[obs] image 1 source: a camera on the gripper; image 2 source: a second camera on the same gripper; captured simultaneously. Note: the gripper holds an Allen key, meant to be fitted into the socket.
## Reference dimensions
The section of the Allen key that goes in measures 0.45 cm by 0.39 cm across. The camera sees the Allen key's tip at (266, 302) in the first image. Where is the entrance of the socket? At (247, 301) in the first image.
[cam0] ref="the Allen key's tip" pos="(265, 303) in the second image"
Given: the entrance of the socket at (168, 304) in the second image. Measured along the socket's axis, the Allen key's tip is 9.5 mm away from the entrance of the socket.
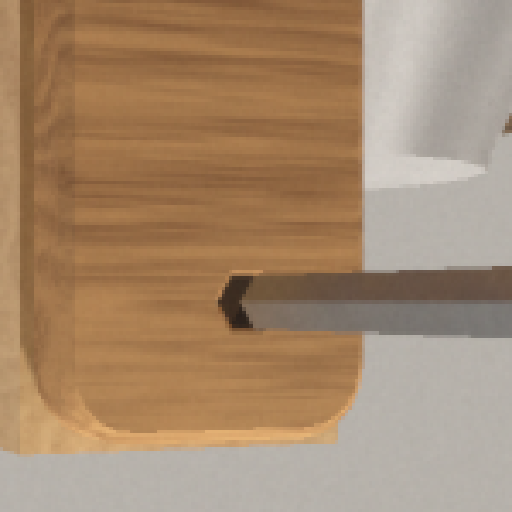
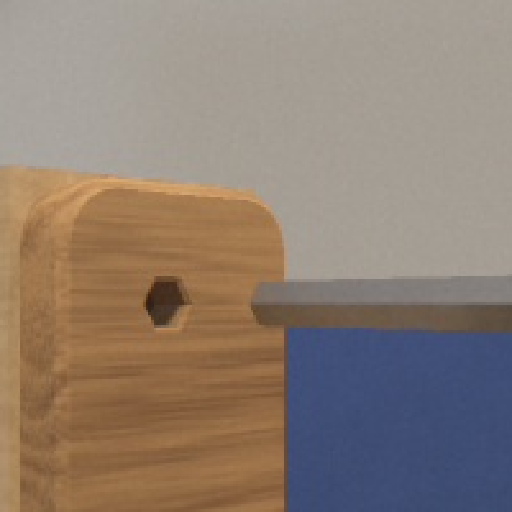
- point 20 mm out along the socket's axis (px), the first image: (387, 301)
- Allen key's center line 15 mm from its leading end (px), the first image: (380, 302)
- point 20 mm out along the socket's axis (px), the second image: (323, 304)
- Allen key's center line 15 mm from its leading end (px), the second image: (396, 303)
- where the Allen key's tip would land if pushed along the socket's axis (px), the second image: (197, 303)
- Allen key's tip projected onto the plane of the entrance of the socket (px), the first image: (208, 302)
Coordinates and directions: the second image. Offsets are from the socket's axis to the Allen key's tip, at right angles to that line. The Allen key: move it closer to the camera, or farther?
Closer
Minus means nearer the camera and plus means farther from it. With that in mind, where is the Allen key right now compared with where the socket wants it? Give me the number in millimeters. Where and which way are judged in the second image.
+3.5 mm
